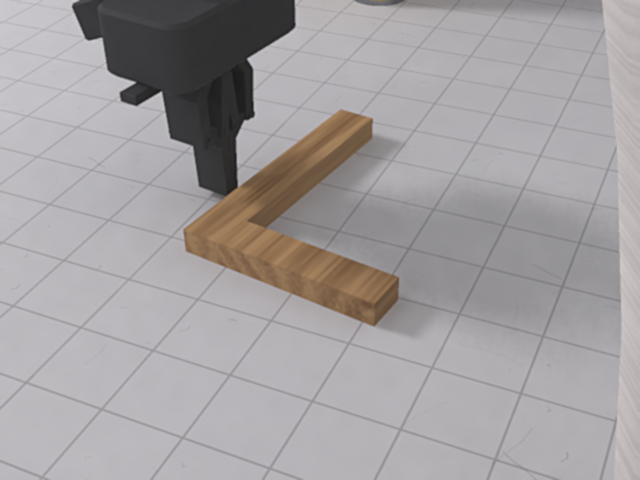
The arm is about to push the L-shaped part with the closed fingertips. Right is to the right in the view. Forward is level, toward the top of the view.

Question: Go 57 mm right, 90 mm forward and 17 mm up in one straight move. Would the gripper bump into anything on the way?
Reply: No
